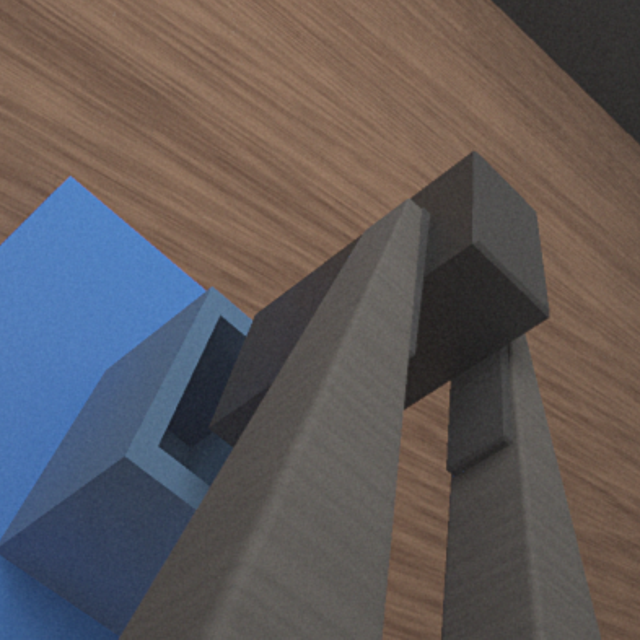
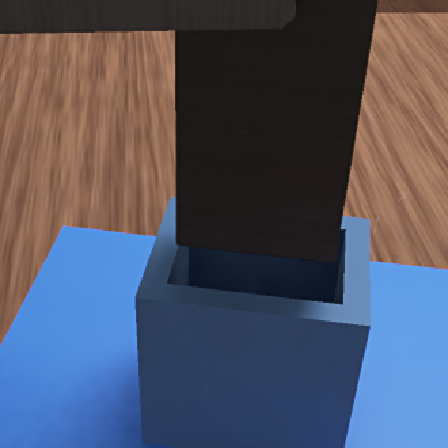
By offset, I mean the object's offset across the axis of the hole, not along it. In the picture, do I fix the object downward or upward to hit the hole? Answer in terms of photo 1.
Fix it upward in the picture.
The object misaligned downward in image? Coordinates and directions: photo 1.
Yes
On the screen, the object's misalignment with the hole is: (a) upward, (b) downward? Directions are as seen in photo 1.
(b) downward
